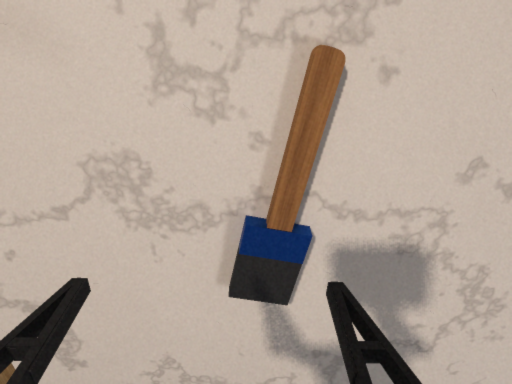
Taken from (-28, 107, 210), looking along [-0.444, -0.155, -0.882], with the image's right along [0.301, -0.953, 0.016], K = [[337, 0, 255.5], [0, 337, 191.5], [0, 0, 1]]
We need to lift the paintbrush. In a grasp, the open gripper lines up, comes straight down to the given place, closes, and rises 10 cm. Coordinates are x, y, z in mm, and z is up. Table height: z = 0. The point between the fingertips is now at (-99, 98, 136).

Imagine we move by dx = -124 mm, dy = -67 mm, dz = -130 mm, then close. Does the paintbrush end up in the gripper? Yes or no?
No

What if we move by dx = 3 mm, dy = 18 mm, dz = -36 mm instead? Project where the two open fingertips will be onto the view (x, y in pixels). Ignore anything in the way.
(80, 198) and (265, 202)

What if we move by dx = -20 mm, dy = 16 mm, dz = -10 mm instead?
(48, 295) and (255, 298)

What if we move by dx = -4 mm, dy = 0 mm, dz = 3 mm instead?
(84, 300) and (324, 304)

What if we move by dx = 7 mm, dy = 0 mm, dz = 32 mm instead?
(22, 375) and (373, 377)
